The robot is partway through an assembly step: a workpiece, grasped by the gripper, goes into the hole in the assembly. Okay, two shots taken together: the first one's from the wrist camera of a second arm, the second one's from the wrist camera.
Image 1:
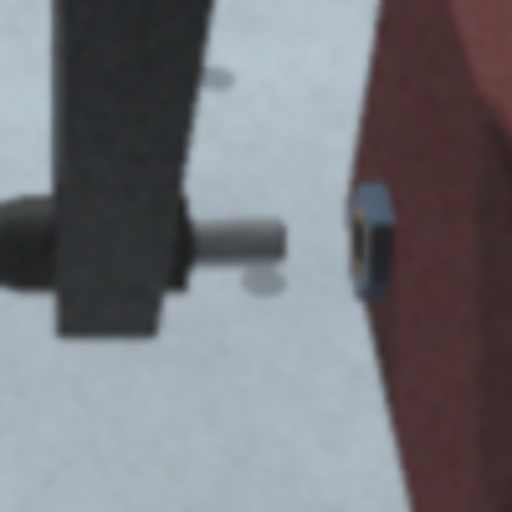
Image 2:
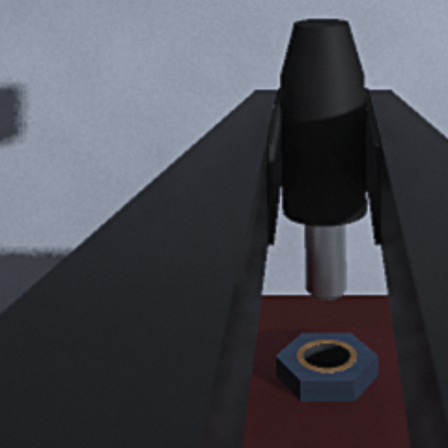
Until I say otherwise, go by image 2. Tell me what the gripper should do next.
It's lined up and straight, so guide it straight in.
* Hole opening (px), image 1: [358, 243]
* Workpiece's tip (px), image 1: [285, 243]
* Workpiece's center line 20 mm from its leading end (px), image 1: [104, 244]
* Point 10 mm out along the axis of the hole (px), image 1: [268, 243]
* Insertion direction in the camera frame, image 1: [1.00, 0.00, 0.02]
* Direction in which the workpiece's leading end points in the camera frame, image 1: [1.00, -0.01, 0.02]
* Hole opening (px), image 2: [326, 355]
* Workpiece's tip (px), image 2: [326, 293]
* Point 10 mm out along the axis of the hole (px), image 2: [325, 279]
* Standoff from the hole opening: 8.1 mm
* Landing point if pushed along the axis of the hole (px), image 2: [327, 355]
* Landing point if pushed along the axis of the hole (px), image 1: [358, 243]
